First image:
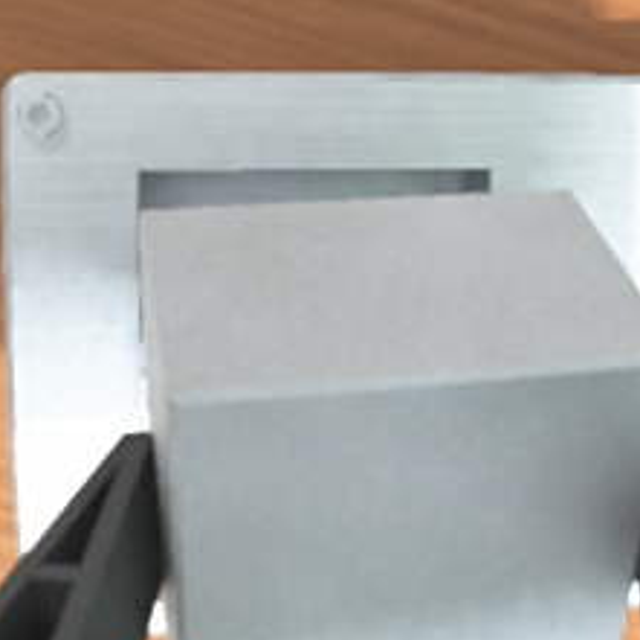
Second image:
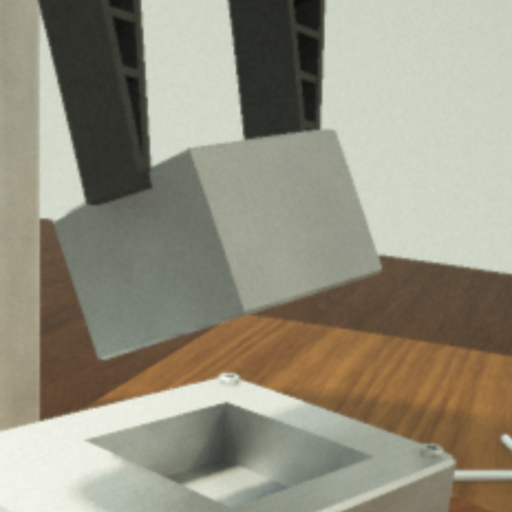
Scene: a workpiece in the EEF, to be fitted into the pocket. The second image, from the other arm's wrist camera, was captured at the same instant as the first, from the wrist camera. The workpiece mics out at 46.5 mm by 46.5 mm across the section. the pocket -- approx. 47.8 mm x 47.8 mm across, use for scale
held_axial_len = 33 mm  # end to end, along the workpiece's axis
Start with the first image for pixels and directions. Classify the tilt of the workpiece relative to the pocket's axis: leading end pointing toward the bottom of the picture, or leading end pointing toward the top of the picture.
Up
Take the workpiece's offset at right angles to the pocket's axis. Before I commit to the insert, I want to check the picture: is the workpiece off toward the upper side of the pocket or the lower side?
It's off toward the upper side in the picture.
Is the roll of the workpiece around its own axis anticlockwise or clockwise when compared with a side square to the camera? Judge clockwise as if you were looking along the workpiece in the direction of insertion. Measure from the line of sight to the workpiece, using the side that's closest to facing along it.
Clockwise
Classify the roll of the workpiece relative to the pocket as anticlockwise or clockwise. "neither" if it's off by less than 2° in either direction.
neither
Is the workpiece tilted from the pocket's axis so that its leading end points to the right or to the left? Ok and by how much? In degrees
Left, 5°
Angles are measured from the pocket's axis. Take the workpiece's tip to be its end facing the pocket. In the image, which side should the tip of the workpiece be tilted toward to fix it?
Right
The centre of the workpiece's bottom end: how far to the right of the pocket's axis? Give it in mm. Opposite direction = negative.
+0.3
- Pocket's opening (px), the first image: x=316, y=346
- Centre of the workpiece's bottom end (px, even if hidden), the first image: x=349, y=378
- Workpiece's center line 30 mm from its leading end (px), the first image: x=411, y=553
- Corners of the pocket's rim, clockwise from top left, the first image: x=136, y=170, x=490, y=168, x=488, y=509, x=146, y=522
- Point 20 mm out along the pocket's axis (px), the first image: x=334, y=373
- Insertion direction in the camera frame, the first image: [-0.20, -0.07, 0.98]
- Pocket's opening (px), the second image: x=229, y=448
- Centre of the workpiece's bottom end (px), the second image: x=241, y=316
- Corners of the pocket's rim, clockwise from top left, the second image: x=82, y=439, x=226, y=401, x=374, y=456, x=232, y=508
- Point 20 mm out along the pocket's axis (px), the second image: x=234, y=363
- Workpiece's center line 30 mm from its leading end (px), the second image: x=197, y=185
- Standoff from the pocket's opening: 31.2 mm
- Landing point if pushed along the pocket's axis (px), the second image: x=233, y=450
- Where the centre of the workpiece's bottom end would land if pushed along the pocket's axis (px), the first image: x=319, y=335
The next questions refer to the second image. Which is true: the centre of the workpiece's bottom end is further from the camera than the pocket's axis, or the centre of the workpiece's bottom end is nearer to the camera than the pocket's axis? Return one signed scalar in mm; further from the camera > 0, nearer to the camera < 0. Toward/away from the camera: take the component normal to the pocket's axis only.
-1.3
